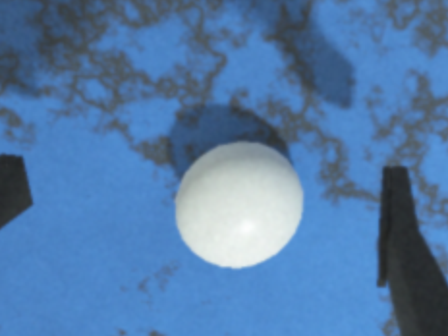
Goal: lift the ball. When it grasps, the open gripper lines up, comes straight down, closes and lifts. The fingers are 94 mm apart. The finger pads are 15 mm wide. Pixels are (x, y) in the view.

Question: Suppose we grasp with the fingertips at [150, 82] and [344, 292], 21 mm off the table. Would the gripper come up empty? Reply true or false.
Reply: false
